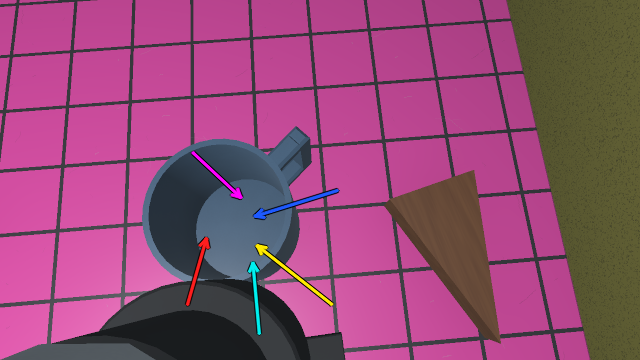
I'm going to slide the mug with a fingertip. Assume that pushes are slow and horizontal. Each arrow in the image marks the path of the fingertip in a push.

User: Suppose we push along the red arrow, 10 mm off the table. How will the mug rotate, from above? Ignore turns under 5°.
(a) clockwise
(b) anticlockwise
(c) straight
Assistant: a

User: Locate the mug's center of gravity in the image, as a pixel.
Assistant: (242, 215)
